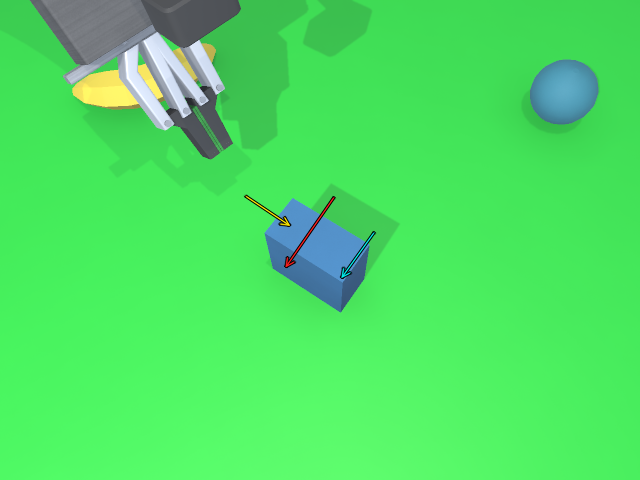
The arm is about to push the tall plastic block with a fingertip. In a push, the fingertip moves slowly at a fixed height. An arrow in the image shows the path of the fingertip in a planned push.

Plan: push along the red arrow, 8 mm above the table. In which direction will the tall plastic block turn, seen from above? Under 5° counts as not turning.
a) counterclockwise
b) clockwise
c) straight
a
